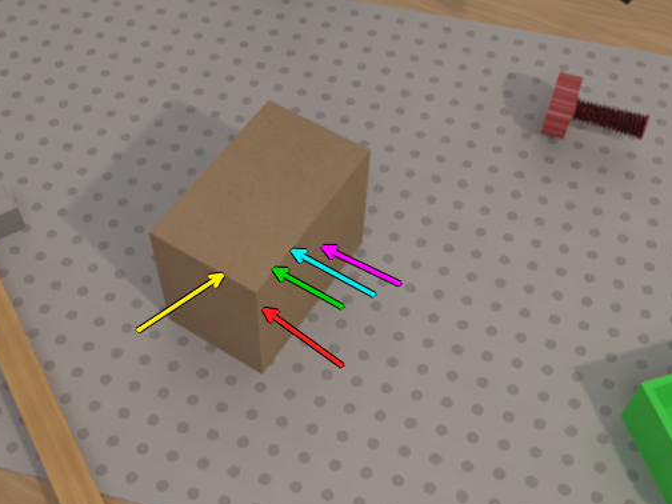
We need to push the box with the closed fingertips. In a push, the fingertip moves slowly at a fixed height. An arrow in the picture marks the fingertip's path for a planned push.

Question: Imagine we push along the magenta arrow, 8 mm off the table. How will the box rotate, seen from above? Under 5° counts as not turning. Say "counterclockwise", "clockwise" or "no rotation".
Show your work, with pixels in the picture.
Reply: The push goes from (399, 283) to (324, 247).
In the picture, it goes mostly left.
The center of mass is at (265, 237). Projected to the push's height, it's at (267, 272).
The push's line passes above the center of mass.
Pushing left, above the center of mass, turns it counterclockwise.
Answer: counterclockwise
